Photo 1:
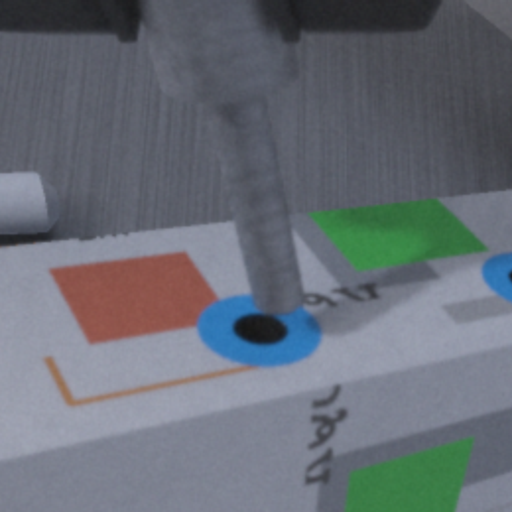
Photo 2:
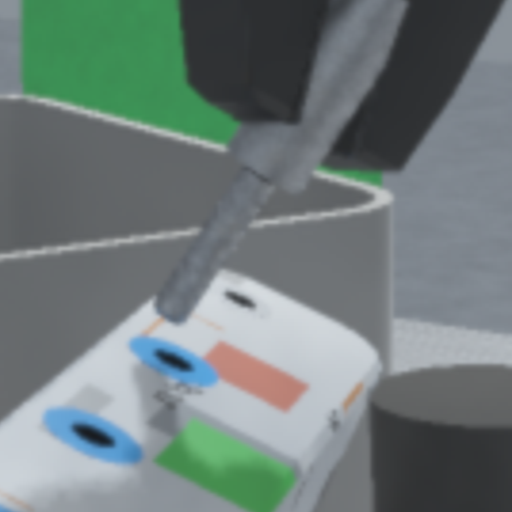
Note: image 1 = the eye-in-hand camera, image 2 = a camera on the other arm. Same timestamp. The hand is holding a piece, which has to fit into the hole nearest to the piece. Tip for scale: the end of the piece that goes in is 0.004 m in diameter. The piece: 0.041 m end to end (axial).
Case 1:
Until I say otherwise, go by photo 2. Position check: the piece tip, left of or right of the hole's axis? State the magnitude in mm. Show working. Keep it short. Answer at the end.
Leading end at [165, 317], hole at [173, 361]
Gap along the axis ≈ 3.9 mm
Pushed straight in, it lands at [150, 351]
Its miss has a component of 24.8 px left
Scale that way ≈ 9.76 px/mm
Offset = 24.8 / 9.76 = 2.5 mm
Answer: left, 2.5 mm
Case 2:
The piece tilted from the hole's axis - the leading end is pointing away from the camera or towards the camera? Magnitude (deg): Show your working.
If it were straight, the piece would be seen about 72° from end-on
It's seen about 81° from end-on
Its rear end leans 81 - 72 = 9° away from the camera, so its leading end points towards the camera
Answer: towards, 9°
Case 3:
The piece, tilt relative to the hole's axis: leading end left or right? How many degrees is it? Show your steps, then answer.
Leading end at [165, 317]
30 mm back along its center line: [326, 73]
If it were straight, that would be at [282, 57]
The difference has a component of 47.1 px right
At about 9.85 px/mm, that's 47.1 / 9.85 = 4.8 mm
Its rear end leans asin(4.8 / 30) = 9° that way, so its leading end points left
Answer: left, 9°
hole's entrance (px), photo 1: [260, 329]
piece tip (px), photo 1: [280, 306]
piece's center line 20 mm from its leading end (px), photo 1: [223, 45]
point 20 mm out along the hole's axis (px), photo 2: [250, 189]
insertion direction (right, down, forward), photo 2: [-0.39, 0.91, 0.15]
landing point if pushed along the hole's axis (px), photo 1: [278, 345]
